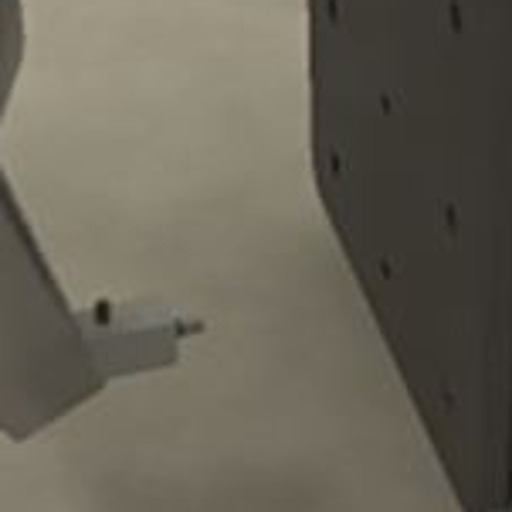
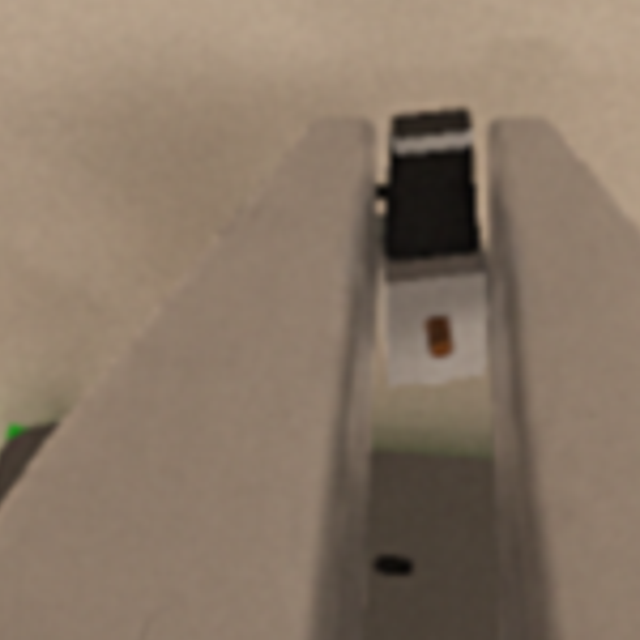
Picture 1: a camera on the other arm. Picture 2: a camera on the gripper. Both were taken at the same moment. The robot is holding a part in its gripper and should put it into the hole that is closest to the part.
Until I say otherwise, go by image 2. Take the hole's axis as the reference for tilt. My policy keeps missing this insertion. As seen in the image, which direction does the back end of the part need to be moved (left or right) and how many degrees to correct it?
Right, 6.9 degrees
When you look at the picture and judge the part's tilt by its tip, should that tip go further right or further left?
The tip should go further left.
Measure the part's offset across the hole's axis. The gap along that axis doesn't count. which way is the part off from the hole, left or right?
left
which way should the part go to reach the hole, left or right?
right
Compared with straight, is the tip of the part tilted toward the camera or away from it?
The tip is tilted 7.8° away from the camera.
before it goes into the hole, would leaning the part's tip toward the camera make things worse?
no
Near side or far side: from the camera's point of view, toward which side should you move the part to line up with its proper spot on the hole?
Near side
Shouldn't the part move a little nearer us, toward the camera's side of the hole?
Yes
